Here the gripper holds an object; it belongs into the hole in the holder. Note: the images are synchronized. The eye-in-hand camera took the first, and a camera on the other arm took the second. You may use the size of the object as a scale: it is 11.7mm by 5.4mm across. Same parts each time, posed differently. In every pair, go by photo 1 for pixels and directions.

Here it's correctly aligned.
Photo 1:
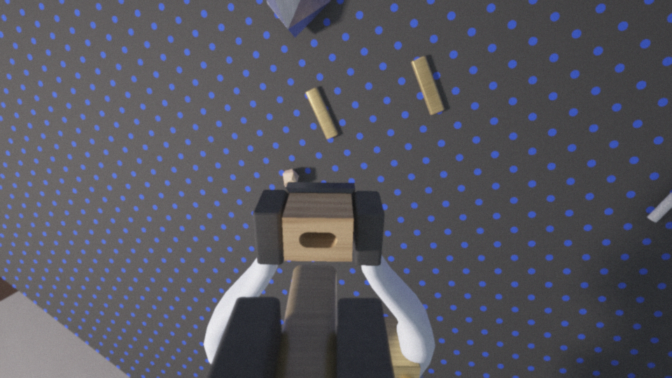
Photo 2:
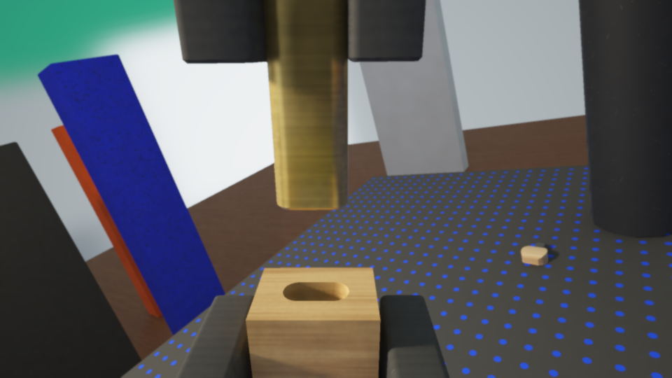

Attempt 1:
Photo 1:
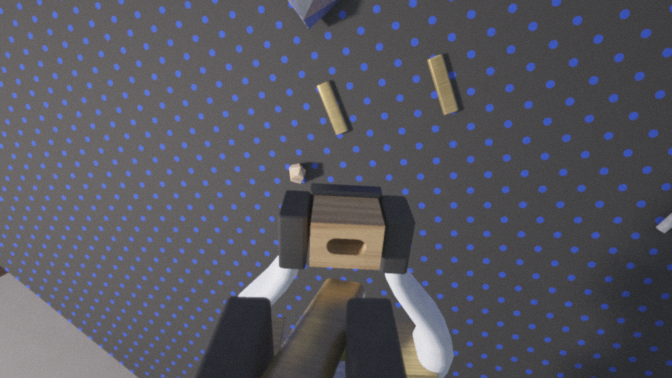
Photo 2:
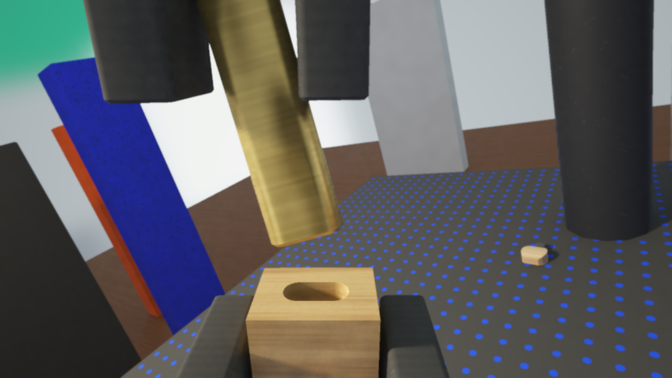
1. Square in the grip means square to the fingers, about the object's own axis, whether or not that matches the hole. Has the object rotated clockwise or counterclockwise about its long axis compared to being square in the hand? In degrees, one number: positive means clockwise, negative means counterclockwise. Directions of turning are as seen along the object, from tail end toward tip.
+2.9
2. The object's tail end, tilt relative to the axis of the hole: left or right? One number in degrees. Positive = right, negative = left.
-13.8
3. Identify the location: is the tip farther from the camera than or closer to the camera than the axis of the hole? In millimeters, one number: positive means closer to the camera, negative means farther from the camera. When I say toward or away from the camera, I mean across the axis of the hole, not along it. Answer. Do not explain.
-4.6
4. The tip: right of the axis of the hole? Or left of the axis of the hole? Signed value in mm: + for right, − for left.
-0.9
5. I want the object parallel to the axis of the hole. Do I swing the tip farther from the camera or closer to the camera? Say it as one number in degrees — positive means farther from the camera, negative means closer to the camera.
-13.7

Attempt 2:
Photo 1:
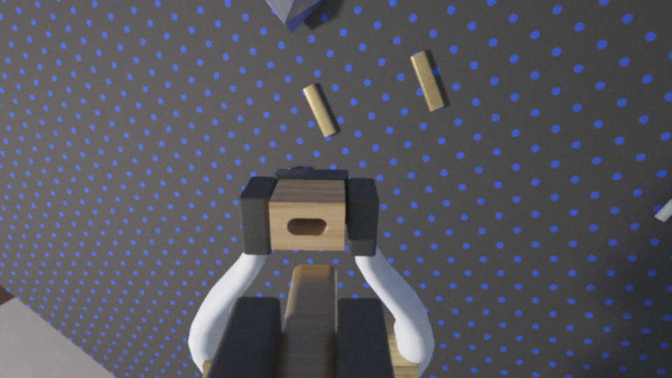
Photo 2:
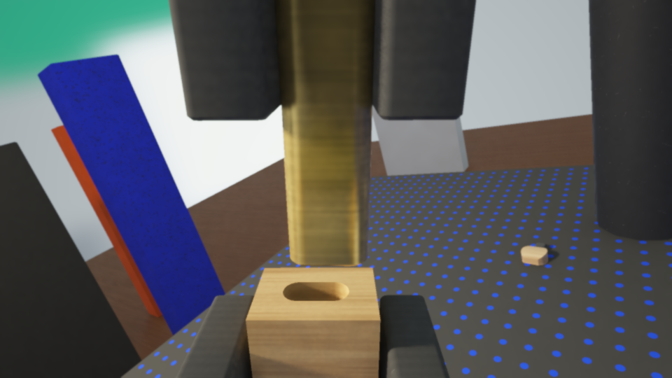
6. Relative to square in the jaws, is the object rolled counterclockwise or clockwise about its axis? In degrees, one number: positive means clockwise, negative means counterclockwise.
0.0
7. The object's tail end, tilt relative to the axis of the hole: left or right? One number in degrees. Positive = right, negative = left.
+0.4
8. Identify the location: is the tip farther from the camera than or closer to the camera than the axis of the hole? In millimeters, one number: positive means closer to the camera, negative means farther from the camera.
-7.3
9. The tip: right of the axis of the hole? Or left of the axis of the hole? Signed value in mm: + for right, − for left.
+3.8
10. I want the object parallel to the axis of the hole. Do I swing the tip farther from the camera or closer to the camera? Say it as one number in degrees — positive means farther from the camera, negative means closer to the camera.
+1.1

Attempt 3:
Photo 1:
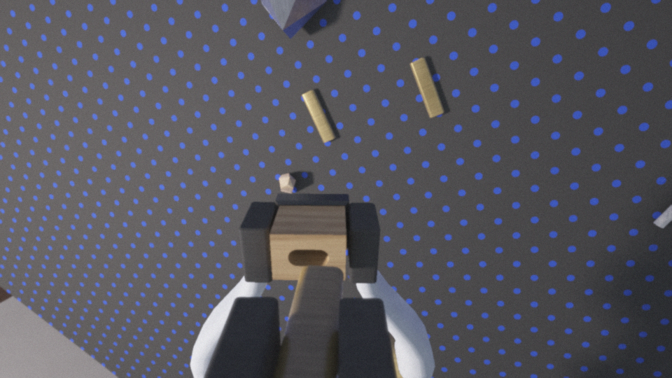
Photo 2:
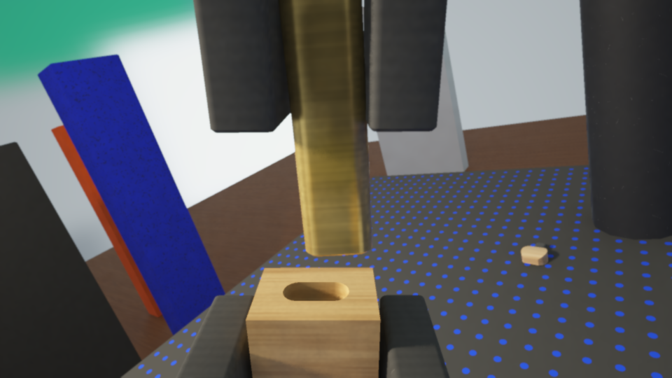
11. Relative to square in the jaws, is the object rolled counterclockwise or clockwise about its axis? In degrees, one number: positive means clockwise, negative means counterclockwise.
0.0
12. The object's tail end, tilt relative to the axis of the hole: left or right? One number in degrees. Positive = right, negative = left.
-3.5
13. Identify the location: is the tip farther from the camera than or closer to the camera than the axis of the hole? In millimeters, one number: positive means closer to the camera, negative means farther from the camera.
+0.9
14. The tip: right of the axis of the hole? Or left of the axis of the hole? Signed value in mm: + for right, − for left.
+4.2
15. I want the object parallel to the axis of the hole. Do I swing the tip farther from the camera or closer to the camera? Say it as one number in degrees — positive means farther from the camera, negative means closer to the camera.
-0.6

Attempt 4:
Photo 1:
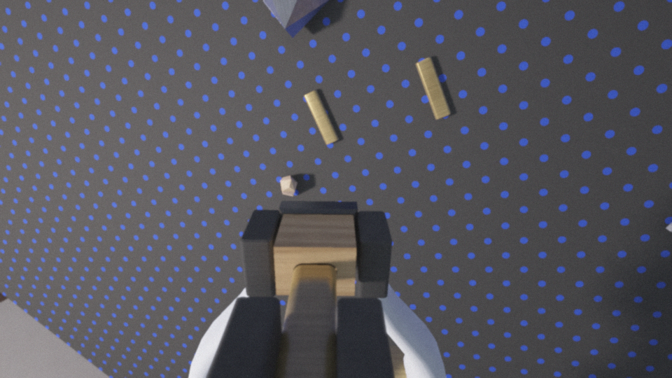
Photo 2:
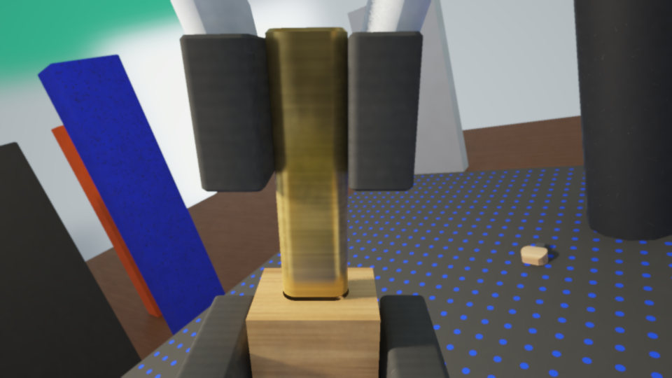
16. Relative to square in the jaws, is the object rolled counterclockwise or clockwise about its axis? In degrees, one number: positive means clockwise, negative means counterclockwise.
0.0
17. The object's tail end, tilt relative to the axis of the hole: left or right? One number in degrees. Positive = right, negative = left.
0.0
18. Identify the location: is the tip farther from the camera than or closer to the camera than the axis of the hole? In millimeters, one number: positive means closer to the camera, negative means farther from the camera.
0.0
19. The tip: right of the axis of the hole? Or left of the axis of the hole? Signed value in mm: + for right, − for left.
0.0
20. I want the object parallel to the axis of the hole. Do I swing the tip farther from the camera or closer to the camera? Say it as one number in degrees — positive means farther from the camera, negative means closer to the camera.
-0.2

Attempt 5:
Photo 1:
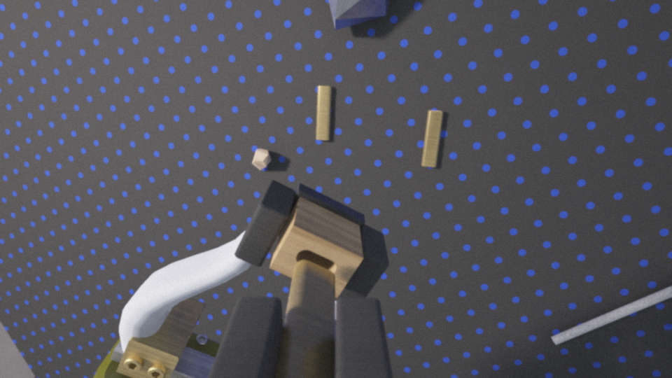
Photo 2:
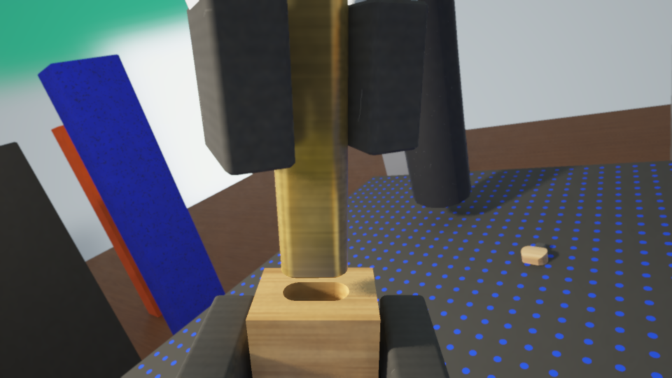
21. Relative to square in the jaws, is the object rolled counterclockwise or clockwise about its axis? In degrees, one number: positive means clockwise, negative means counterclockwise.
+27.5
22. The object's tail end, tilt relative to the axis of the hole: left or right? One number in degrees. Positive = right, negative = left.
+0.1
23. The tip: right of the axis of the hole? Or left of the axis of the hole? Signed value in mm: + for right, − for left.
-0.1
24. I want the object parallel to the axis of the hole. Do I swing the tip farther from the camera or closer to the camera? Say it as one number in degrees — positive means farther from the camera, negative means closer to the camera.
0.0
